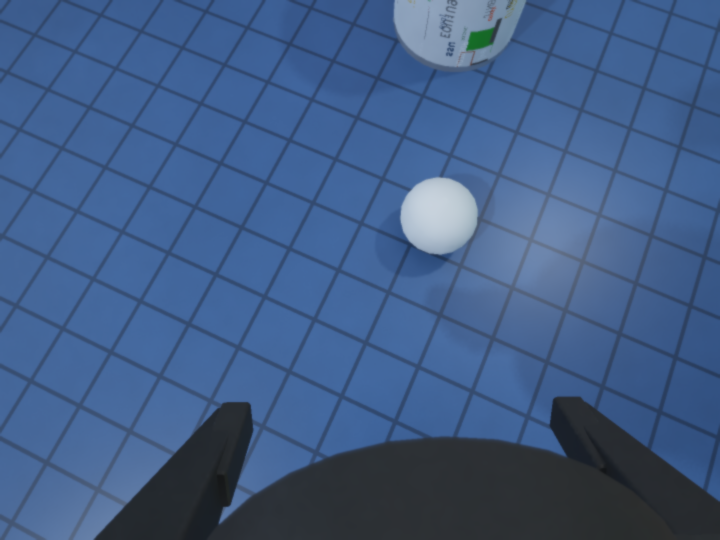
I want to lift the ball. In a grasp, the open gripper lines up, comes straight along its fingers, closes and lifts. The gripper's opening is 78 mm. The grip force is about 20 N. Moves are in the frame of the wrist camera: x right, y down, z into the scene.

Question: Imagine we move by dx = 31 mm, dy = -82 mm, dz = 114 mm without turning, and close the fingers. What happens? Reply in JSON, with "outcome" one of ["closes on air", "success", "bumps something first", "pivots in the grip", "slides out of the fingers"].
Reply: {"outcome": "slides out of the fingers"}
